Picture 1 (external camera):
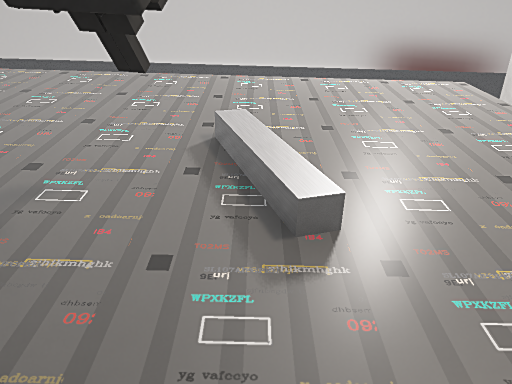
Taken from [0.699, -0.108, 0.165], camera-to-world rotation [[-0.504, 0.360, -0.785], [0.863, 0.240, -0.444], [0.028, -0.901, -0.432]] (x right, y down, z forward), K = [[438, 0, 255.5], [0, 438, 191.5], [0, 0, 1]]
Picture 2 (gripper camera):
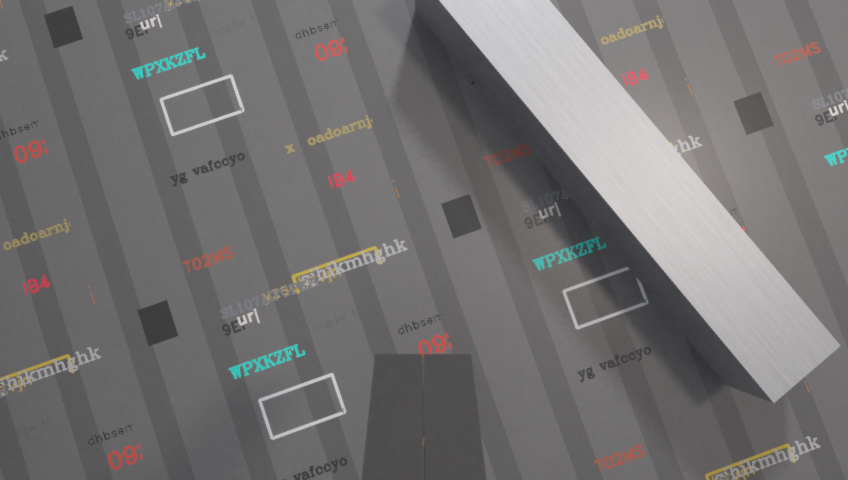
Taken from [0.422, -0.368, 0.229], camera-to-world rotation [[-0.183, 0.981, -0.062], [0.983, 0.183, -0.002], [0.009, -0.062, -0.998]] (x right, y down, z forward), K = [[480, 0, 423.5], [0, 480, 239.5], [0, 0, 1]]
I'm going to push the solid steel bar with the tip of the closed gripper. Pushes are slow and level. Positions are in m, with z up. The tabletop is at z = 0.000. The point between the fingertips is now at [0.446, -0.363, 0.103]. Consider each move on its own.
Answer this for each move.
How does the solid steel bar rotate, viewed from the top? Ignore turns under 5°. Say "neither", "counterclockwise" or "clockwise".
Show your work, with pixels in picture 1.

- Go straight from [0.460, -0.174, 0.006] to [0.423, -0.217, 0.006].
Center of mass: [264, 157]
Path: [346, 256] to [308, 216]
The line of the push goes through the center of mass.
That leaves almost no lever to turn it.
Answer: neither

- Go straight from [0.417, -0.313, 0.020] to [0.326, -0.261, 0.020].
Center of mass: [264, 157]
Path: [210, 168] to [309, 150]
Looking along the push, its line passes 0.012 m right of the center of mass.
Pushing on the right turns it counterclockwise.
Answer: counterclockwise

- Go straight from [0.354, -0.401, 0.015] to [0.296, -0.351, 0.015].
Center of mass: [264, 157]
Path: [178, 136] to [246, 131]
Looking along the push, its line passes 0.084 m left of the center of mass.
Pushing on the left turns it clockwise.
Answer: clockwise
